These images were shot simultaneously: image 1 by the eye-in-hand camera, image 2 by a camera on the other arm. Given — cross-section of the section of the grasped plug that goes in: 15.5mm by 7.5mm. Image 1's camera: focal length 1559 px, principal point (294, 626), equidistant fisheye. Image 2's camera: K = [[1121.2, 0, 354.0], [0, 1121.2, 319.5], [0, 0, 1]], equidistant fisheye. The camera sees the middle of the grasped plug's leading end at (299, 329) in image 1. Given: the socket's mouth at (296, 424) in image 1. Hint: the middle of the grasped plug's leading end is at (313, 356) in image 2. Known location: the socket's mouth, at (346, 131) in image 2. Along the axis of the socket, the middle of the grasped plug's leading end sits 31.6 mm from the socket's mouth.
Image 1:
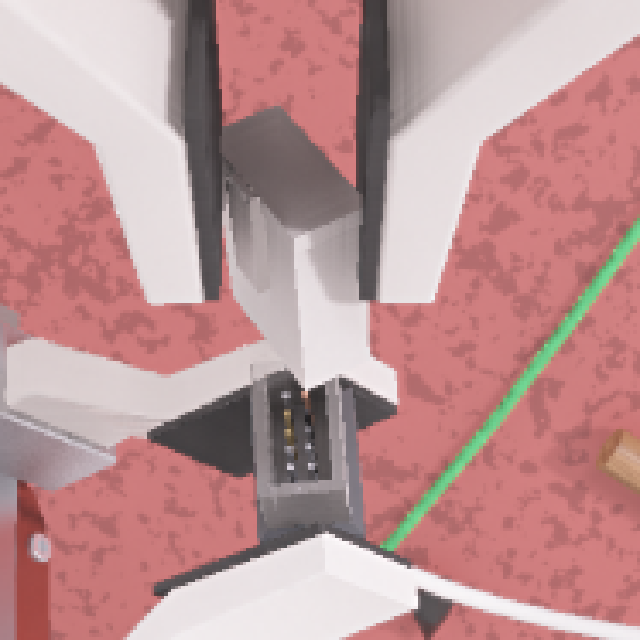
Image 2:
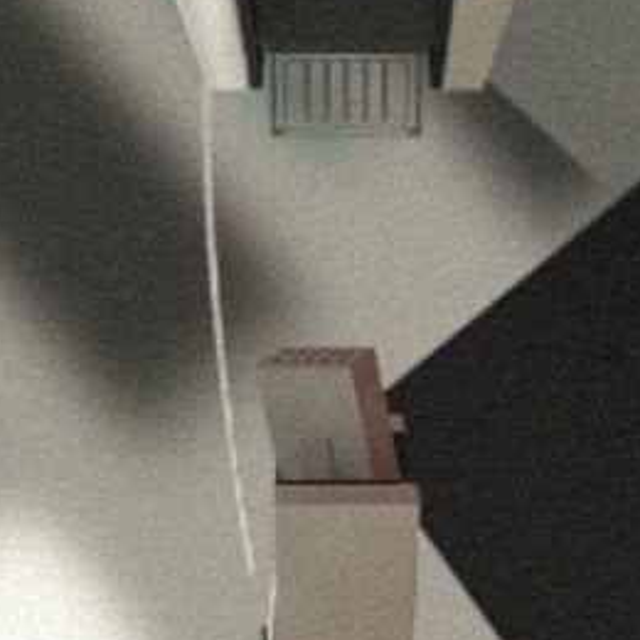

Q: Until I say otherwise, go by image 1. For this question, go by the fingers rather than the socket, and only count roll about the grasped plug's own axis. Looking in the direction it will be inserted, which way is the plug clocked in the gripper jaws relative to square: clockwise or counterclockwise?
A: Counterclockwise

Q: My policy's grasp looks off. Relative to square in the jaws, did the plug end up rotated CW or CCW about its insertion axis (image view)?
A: CCW

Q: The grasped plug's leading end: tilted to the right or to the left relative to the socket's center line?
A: Left

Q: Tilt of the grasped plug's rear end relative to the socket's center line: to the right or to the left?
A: Right

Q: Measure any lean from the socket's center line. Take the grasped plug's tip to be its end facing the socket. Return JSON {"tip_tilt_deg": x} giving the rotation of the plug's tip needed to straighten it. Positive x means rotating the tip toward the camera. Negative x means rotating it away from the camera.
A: {"tip_tilt_deg": -10}

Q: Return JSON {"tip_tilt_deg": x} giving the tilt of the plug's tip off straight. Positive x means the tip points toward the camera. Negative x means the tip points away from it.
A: {"tip_tilt_deg": 10}

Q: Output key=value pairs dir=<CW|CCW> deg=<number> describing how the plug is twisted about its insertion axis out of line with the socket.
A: dir=CCW deg=27

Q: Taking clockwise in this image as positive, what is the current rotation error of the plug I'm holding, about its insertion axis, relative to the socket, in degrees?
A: -27°

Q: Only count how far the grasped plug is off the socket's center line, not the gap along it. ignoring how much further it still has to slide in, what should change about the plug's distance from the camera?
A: make it farther

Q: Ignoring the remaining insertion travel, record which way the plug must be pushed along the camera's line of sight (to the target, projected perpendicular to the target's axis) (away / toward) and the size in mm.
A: Away, 5 mm

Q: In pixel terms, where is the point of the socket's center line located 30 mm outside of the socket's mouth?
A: (269, 302)

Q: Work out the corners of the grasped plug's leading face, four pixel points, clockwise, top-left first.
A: (233, 297), (294, 269), (369, 362), (305, 392)

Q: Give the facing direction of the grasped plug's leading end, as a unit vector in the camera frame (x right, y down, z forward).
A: [0.06, 0.49, 0.87]

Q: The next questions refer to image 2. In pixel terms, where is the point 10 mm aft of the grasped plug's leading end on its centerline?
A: (327, 421)

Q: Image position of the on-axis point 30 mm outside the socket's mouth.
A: (346, 352)

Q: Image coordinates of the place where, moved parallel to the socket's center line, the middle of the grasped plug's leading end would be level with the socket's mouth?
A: (311, 129)

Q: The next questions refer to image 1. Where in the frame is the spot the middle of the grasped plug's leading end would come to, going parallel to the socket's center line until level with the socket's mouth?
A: (324, 455)
